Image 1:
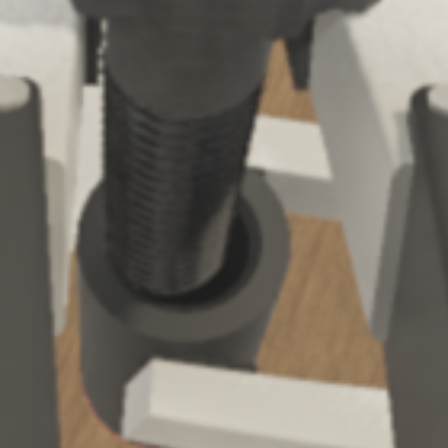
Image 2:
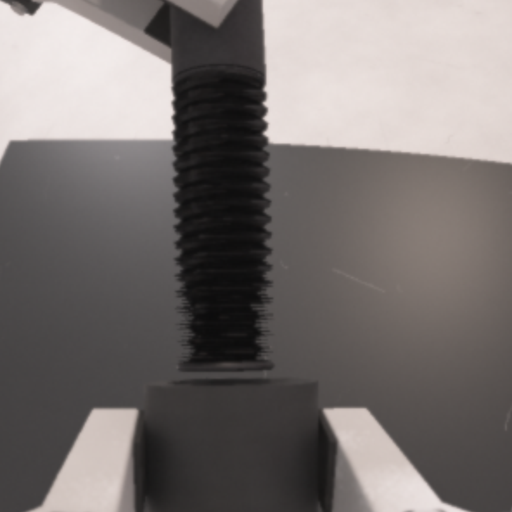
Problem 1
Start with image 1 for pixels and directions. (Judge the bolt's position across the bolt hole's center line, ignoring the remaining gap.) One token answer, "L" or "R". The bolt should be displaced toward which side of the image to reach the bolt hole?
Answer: R
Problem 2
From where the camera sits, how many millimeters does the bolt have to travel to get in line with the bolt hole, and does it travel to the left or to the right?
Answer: 3 mm, to the right
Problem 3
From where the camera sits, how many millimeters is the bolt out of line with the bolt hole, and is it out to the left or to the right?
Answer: 3 mm, to the left
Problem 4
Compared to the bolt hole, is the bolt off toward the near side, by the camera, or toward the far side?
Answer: Toward the near side, 1 mm.
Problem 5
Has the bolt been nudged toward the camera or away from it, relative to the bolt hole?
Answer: Toward it
